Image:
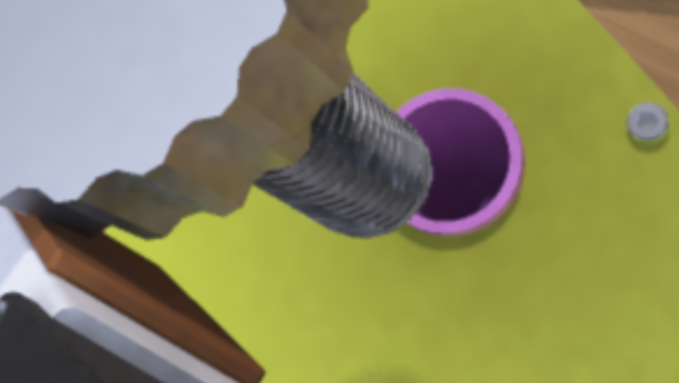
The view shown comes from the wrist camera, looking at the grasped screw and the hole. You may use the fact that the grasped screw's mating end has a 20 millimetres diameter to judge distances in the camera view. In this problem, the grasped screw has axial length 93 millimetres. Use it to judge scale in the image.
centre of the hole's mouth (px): [446, 159]
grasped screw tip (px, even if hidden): [366, 174]
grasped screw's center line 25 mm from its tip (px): [309, 132]
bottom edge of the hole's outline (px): [453, 221]
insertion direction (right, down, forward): [0.51, 0.37, 0.78]
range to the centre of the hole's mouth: 23.6 cm
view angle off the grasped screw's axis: 22°
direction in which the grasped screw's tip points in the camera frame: [0.47, 0.35, 0.81]
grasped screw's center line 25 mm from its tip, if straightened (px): [302, 126]
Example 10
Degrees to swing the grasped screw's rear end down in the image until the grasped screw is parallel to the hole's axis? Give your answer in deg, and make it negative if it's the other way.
-2
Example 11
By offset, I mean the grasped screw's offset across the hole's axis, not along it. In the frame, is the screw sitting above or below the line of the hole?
Below
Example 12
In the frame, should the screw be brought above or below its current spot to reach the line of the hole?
Above
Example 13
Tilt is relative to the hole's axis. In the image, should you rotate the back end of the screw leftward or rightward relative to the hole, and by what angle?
Leftward, 2°
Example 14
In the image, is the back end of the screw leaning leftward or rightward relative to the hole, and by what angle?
Rightward, 2°
